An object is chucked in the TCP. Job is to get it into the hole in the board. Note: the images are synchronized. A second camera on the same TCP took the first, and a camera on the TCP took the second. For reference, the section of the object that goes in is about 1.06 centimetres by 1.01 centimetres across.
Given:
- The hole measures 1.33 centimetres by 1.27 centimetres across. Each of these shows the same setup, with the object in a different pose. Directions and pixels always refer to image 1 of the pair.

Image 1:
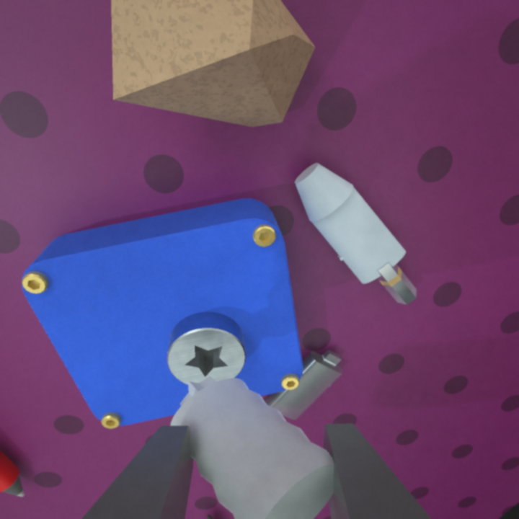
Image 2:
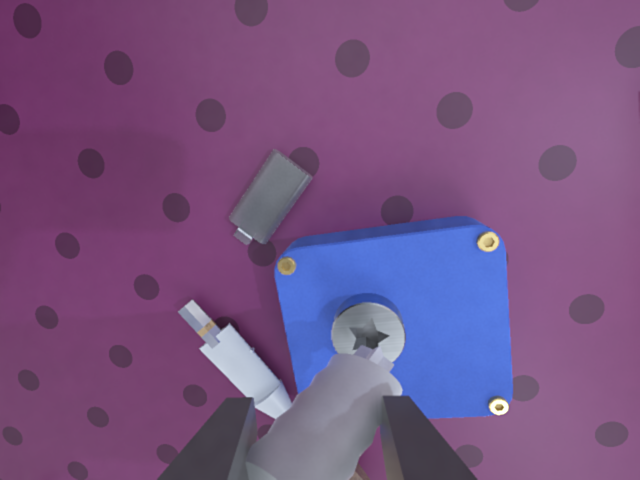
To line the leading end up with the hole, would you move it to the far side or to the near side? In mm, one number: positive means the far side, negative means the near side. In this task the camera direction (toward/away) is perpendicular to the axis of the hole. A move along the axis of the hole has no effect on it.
-0.6
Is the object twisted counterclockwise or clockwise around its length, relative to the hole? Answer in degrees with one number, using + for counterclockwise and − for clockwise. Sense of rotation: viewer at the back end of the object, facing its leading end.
-3.7
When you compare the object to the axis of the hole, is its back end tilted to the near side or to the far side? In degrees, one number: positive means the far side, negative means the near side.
-16.2
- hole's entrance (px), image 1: [206, 360]
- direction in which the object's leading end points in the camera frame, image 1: [-0.58, -0.19, 0.80]

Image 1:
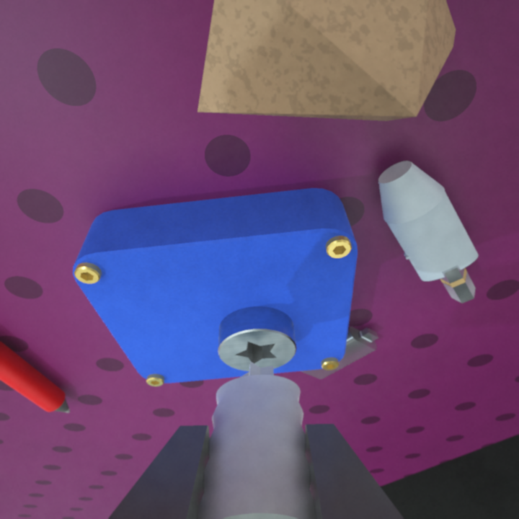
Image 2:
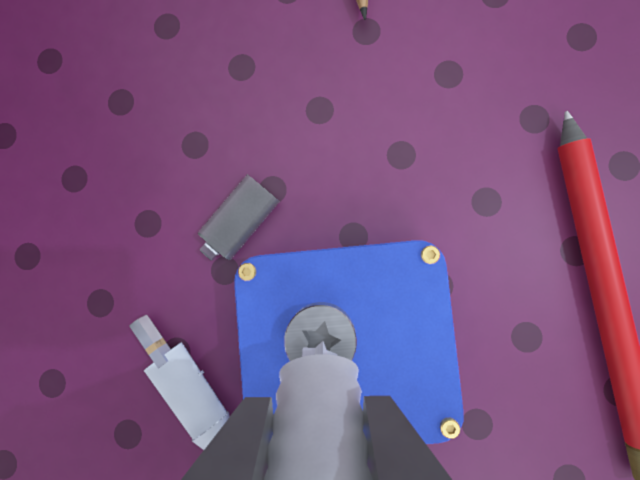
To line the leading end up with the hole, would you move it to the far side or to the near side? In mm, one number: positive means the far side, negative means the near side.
2.0
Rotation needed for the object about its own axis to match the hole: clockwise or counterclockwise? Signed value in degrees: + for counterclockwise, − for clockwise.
0.9
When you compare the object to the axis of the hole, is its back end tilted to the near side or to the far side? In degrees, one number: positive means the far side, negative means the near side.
-24.2
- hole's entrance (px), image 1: [257, 352]
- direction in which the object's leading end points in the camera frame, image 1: [0.01, -0.35, 0.94]

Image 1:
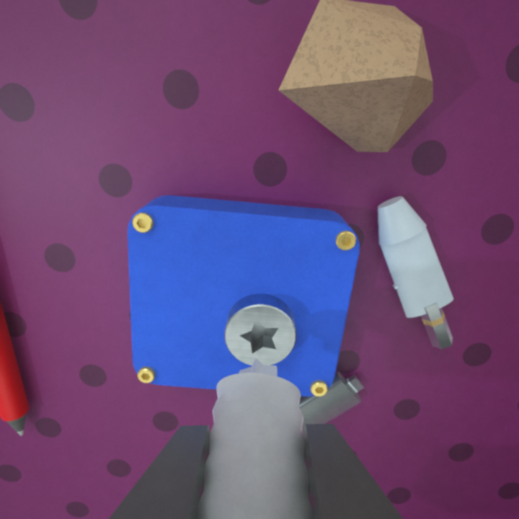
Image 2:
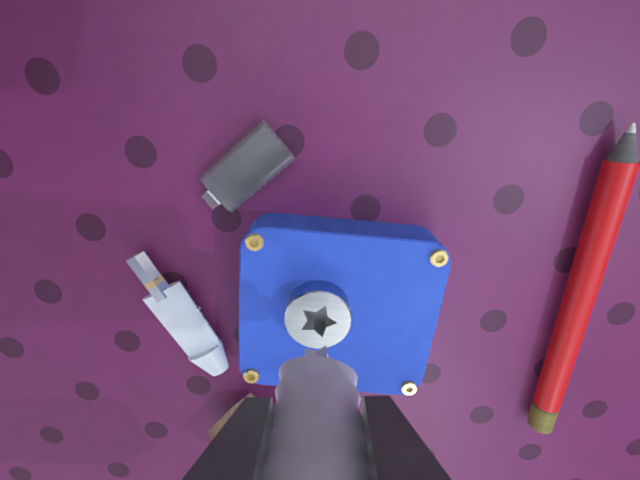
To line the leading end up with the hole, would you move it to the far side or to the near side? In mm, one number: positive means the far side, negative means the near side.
0.6
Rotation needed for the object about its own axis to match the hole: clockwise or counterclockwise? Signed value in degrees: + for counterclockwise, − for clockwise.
3.1
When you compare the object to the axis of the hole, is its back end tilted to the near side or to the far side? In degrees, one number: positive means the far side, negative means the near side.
3.4
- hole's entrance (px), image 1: [260, 337]
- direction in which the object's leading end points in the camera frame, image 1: [0.01, -0.41, 0.91]

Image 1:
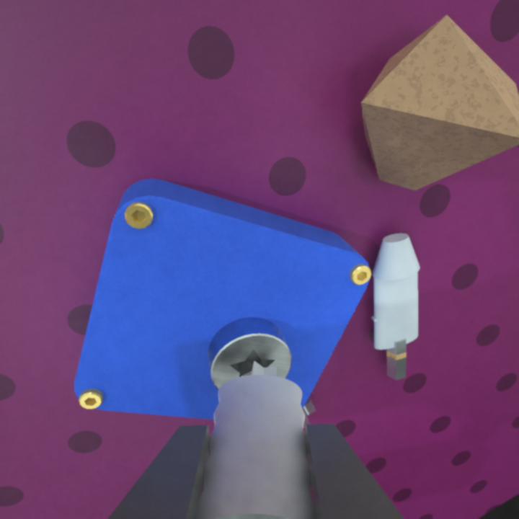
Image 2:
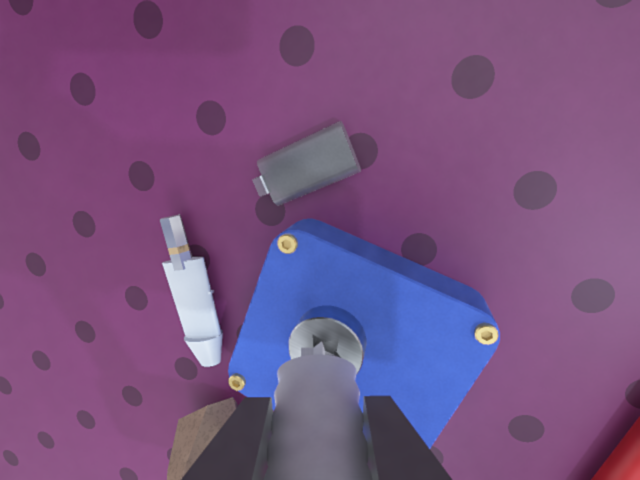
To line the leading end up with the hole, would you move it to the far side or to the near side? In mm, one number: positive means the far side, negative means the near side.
-1.0
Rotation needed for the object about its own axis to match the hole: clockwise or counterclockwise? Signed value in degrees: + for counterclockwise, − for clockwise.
-21.7
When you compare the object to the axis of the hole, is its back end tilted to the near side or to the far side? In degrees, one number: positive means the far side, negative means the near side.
-8.3
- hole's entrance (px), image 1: [252, 368]
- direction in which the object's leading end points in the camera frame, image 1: [0.03, -0.36, 0.93]
